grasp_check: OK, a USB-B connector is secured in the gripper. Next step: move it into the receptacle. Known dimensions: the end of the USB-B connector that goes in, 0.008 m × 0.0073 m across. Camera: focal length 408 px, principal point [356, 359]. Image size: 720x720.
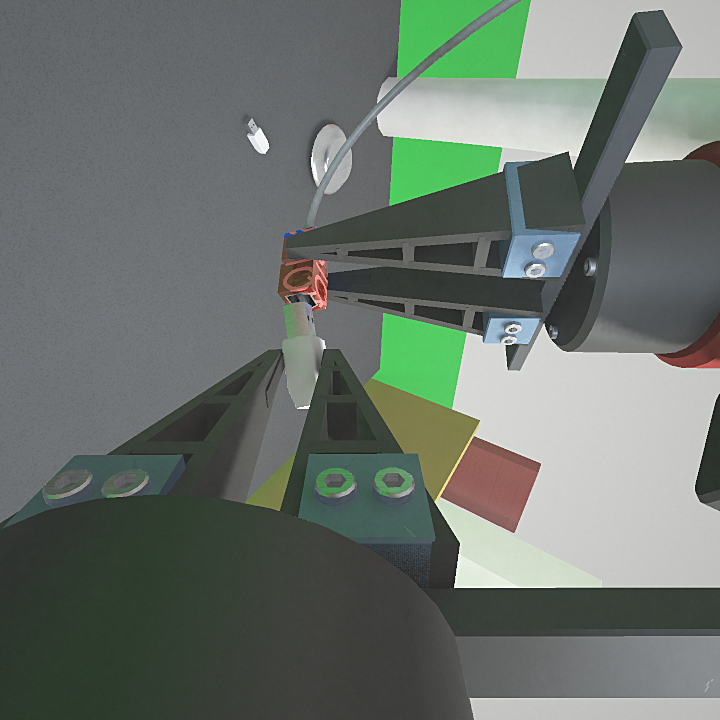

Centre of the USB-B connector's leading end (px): [298, 305]
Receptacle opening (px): [302, 301]
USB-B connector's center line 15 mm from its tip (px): [304, 348]
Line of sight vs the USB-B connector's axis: 71.1°
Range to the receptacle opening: 14.4 cm
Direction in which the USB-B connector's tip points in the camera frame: [-0.17, -0.97, 0.18]
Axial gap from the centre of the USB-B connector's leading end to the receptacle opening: 0.0038 m
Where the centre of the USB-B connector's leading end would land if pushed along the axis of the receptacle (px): [298, 296]
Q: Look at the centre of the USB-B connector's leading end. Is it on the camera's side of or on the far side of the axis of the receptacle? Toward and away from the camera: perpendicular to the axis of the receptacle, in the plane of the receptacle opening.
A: Camera's side
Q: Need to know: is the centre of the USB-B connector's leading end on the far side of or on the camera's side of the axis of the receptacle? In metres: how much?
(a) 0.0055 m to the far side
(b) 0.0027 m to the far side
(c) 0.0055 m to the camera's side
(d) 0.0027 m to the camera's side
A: d
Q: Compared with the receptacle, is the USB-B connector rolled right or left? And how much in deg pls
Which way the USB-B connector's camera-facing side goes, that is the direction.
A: 1.2° left
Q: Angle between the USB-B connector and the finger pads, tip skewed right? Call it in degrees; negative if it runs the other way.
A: -9.4
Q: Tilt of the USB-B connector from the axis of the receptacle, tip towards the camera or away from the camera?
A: Towards
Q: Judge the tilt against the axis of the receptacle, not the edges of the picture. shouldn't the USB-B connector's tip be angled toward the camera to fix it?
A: no
